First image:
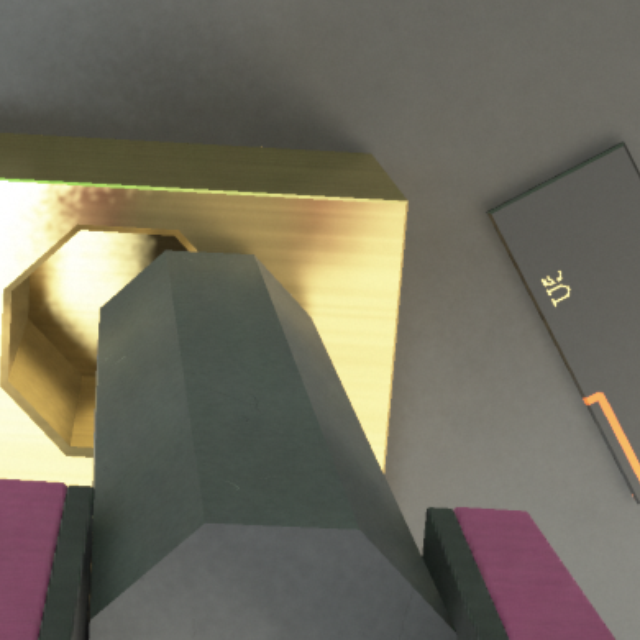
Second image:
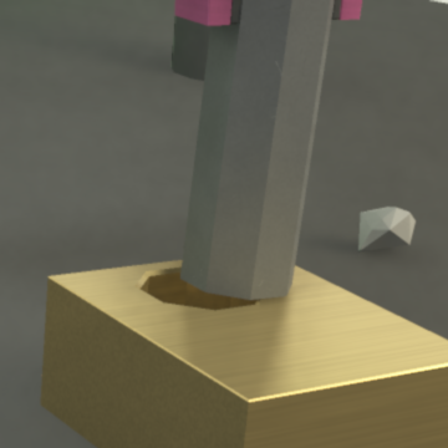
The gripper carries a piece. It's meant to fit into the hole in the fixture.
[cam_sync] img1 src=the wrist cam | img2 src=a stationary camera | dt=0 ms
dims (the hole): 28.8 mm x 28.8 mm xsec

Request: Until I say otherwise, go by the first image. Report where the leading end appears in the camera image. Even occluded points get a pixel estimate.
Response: (203, 355)
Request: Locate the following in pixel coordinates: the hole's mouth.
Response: (121, 344)
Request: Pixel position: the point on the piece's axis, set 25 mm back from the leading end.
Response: (216, 424)
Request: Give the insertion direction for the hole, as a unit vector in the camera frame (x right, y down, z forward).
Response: [0.02, -0.18, 0.98]
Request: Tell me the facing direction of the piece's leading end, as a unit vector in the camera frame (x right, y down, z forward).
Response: [-0.02, -0.18, 0.98]
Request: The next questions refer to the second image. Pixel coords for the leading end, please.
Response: (236, 281)
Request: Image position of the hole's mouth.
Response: (200, 287)
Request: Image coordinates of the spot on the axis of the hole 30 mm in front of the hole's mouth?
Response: (212, 169)
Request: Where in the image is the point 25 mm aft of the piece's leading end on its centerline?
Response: (249, 184)
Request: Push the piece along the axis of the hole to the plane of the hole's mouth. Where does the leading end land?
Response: (236, 283)
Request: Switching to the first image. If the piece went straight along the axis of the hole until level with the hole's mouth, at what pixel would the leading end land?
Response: (203, 353)
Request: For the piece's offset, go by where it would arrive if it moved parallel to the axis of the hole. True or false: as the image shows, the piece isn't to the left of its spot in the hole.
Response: True
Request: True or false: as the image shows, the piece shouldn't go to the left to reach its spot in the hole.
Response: False
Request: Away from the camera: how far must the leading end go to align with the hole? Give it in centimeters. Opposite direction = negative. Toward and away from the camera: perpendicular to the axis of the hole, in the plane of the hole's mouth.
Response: -0.11
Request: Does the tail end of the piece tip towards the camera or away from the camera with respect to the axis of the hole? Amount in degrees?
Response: 0°
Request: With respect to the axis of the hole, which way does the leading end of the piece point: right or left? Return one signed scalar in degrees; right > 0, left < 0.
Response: -2
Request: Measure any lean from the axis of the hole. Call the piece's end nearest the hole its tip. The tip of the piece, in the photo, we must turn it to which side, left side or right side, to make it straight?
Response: right
